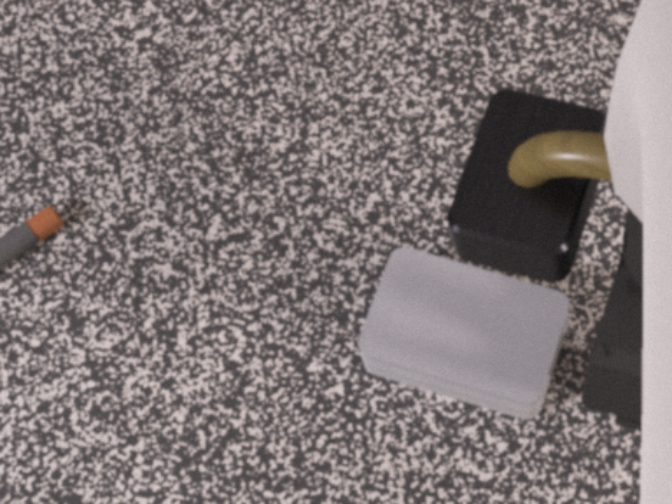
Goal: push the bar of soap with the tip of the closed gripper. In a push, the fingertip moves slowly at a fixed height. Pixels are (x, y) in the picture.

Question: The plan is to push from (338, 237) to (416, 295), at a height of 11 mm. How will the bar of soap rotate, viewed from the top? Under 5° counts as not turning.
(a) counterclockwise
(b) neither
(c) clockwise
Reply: b

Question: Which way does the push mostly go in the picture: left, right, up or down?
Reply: right
